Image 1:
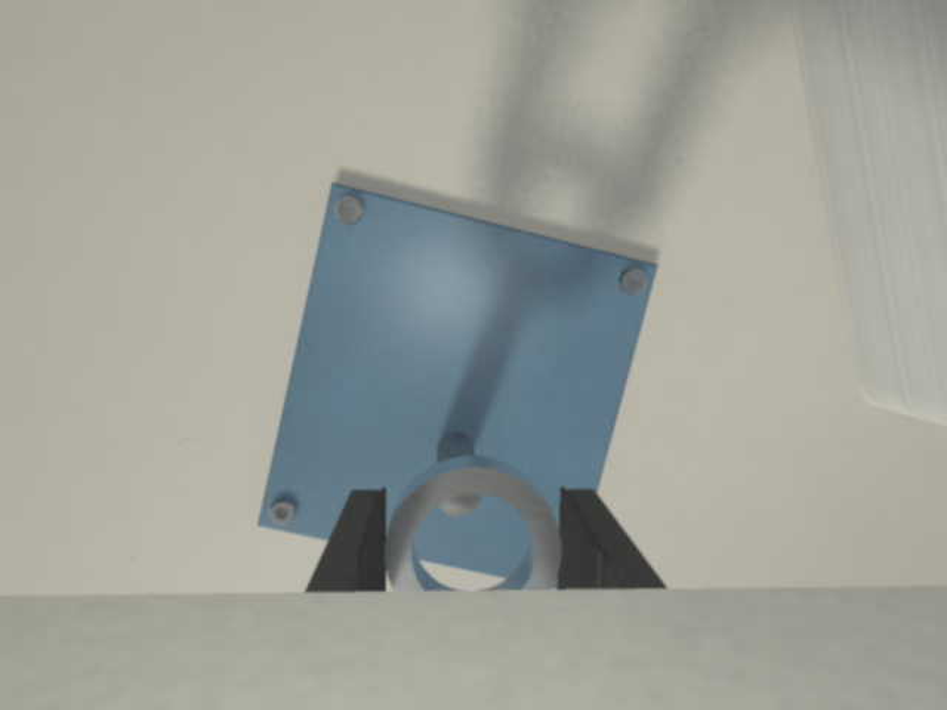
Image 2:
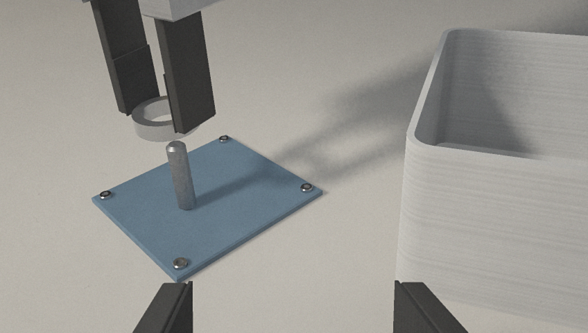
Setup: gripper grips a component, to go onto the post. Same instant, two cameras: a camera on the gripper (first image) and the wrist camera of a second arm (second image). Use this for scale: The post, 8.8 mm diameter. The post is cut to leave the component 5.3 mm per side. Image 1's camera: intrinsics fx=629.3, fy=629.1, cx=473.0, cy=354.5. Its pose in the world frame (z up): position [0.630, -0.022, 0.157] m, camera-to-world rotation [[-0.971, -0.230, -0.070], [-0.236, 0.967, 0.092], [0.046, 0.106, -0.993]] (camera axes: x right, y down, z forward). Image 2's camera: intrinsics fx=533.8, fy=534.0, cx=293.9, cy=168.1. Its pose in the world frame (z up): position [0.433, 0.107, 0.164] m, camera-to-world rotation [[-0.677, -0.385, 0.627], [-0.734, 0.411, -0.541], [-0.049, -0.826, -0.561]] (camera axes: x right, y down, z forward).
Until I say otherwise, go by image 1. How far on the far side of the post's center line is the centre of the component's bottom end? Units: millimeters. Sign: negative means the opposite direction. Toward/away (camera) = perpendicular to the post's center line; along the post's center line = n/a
+3.2
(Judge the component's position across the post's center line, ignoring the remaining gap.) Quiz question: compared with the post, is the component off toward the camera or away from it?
Away from it
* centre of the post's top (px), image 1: [458, 495]
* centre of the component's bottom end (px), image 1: [471, 535]
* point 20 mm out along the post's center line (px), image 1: [461, 538]
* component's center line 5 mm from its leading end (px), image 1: [472, 547]
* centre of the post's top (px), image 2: [175, 143]
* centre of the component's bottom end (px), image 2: [168, 125]
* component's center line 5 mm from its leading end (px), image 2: [166, 114]
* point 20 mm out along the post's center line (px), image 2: [166, 102]
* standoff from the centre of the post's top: 11.4 mm
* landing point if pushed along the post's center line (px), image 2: [173, 148]
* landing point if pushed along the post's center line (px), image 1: [468, 511]
